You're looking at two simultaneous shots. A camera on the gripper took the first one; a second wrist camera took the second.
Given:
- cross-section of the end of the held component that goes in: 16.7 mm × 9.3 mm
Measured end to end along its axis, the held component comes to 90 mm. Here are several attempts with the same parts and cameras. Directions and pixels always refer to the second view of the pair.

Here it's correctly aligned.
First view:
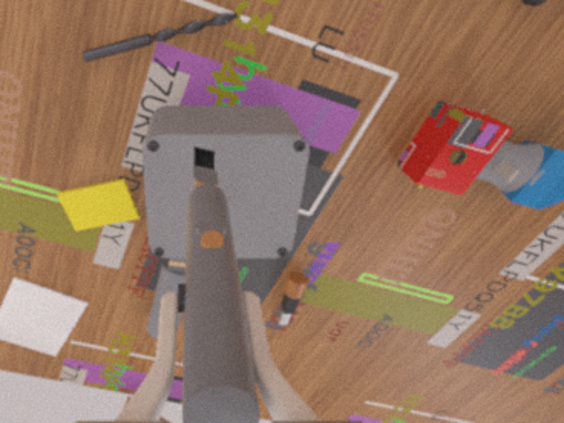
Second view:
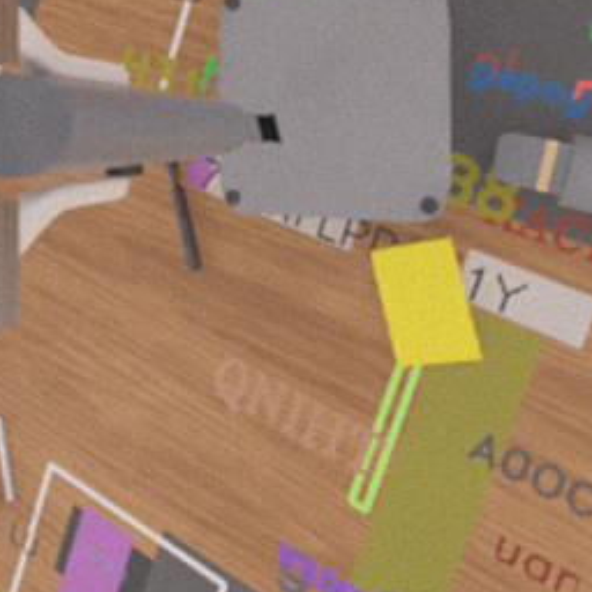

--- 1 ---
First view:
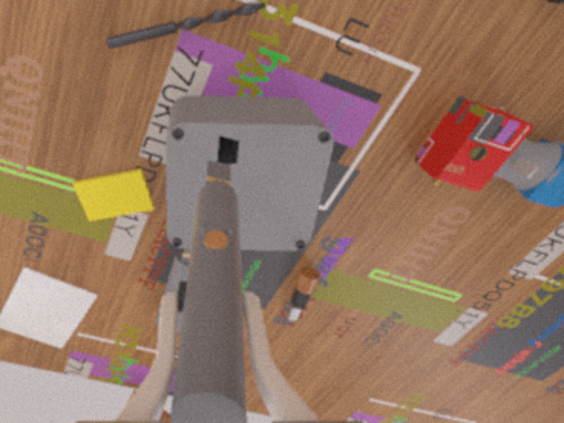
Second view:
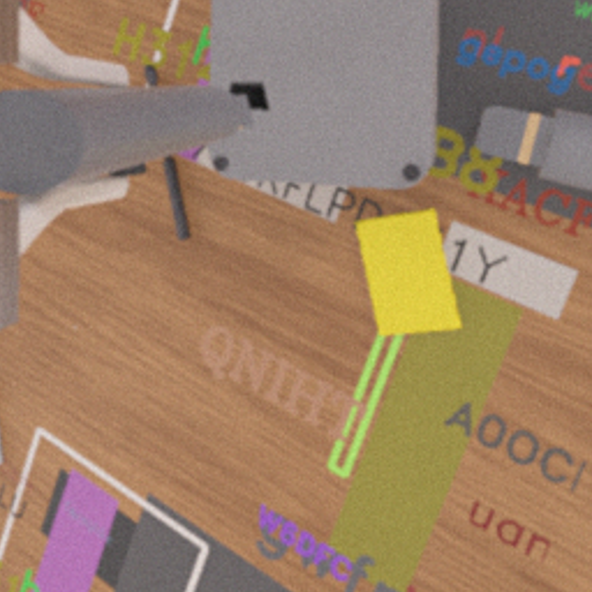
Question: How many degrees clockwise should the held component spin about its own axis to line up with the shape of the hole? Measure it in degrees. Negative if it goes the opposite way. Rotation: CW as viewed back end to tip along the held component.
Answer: 1
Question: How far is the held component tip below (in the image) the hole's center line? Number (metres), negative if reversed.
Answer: 0.0052
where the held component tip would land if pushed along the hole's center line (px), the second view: (251, 111)

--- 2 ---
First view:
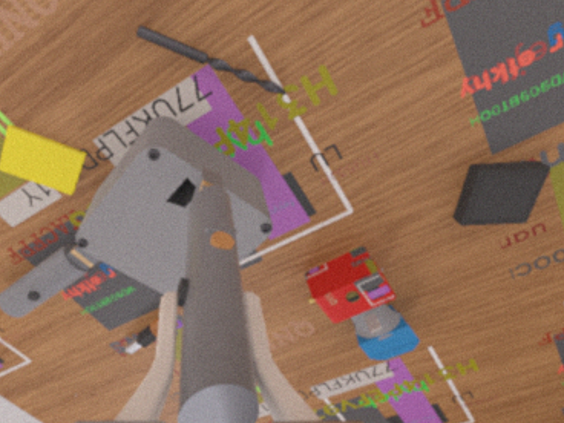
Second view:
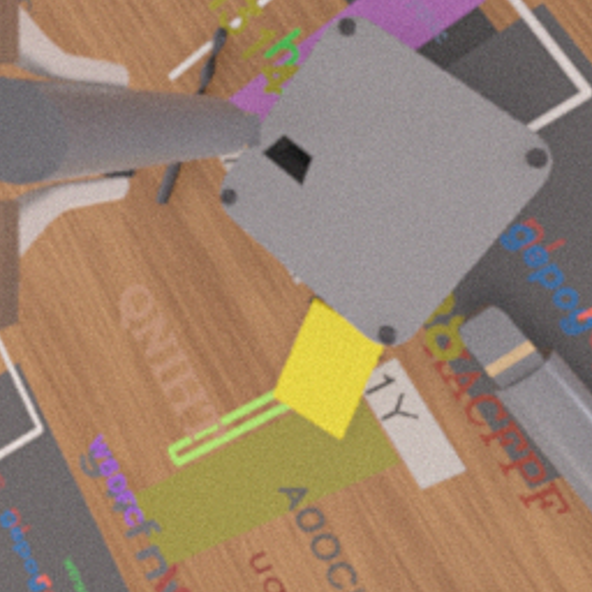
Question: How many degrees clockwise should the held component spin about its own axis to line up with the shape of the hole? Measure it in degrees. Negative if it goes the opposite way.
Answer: 23
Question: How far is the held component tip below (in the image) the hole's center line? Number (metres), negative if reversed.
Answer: -0.0119
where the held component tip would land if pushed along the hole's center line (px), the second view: (253, 124)

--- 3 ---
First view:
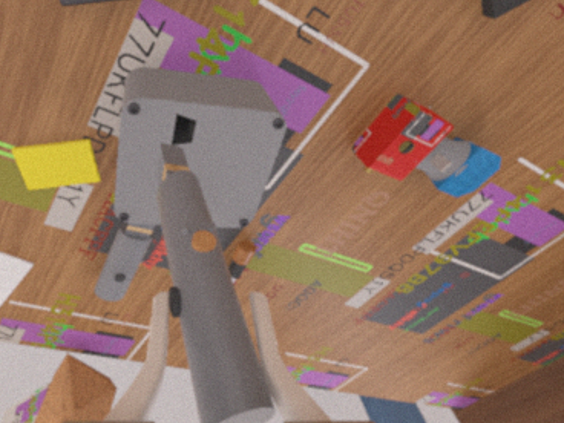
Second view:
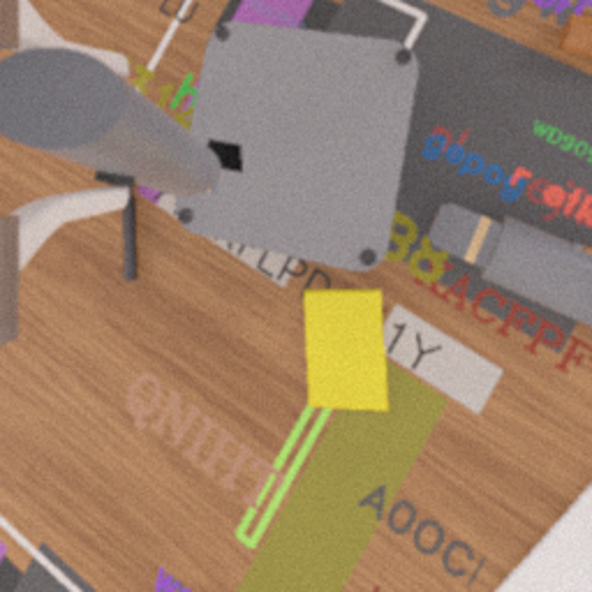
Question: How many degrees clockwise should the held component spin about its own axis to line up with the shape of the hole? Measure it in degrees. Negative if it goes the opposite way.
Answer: 2
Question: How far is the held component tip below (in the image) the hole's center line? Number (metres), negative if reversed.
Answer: 0.0083
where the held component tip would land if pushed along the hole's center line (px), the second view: (219, 178)

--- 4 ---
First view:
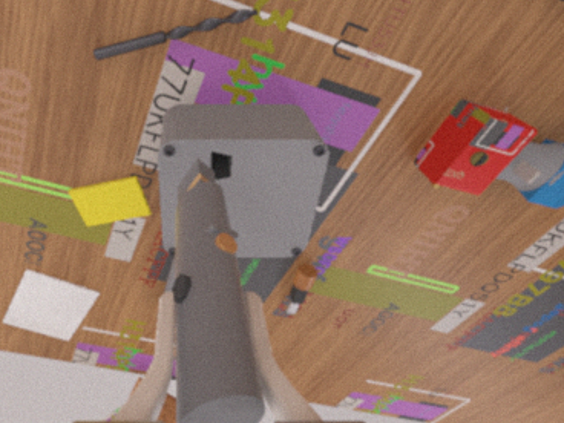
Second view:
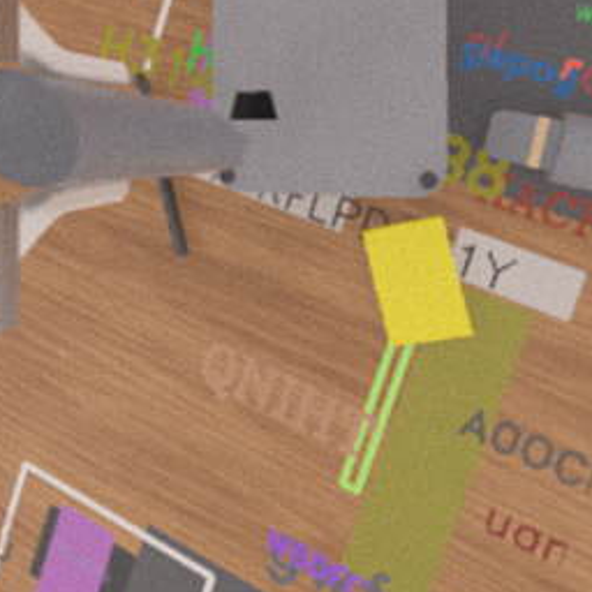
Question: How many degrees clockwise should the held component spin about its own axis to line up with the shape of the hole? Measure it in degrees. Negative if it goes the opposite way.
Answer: -30
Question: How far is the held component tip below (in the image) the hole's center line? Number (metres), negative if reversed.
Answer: 0.0116
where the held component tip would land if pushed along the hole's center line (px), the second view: (242, 139)

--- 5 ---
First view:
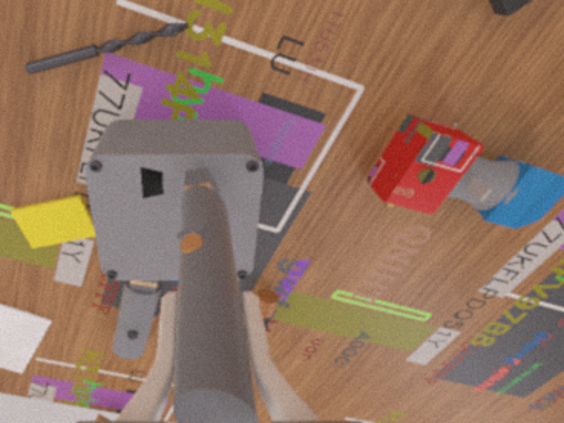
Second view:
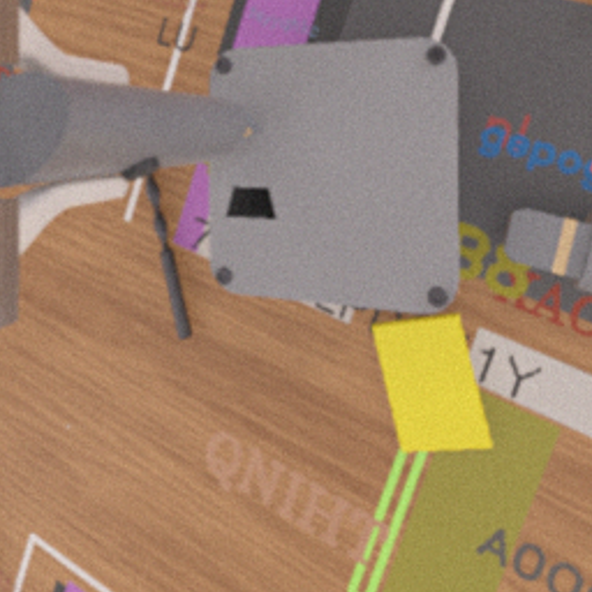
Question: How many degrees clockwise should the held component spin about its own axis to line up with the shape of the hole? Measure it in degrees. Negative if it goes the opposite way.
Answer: 26
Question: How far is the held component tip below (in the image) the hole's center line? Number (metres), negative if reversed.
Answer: -0.0227
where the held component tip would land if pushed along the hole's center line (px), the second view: (241, 130)
